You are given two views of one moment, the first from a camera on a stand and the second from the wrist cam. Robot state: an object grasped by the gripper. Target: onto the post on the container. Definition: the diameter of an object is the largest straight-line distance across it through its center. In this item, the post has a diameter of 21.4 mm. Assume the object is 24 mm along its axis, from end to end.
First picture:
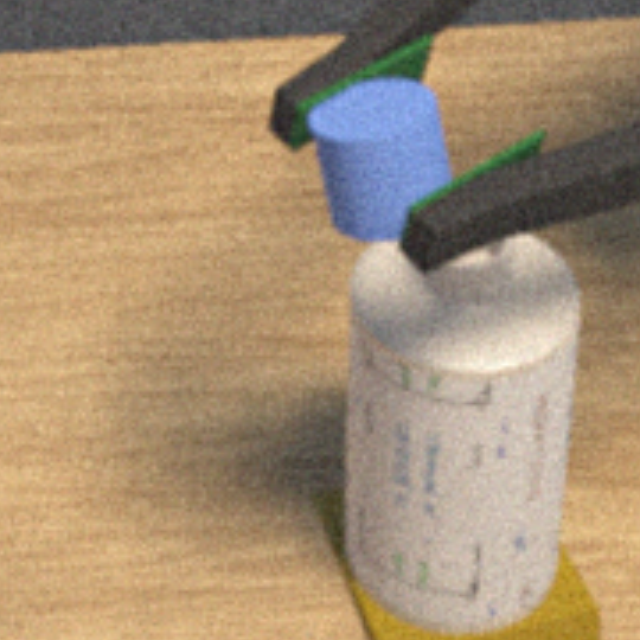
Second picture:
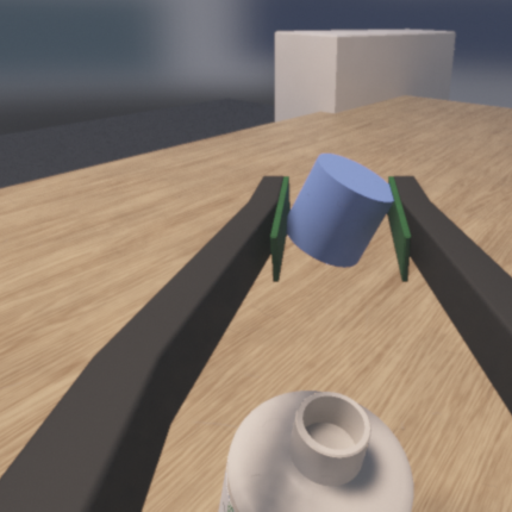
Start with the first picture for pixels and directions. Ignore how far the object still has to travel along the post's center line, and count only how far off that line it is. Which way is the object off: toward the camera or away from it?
Toward the camera, 33.3 mm.
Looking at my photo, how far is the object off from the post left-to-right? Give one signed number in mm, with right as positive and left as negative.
-16.4 mm
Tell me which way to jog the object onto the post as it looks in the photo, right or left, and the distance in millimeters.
Right, 16.4 millimeters
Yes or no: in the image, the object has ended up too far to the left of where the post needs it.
Yes
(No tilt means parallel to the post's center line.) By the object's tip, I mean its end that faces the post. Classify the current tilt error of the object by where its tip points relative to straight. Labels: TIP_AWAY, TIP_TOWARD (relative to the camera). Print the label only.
TIP_TOWARD
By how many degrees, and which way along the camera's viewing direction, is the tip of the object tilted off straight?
9.8° toward the camera
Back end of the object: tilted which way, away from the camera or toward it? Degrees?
Away from the camera, 9.8°
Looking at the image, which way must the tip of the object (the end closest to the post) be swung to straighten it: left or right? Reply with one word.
left
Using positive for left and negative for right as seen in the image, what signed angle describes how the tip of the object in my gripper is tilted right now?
-11.7°
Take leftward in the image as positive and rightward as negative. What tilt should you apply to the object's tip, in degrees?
11.7°
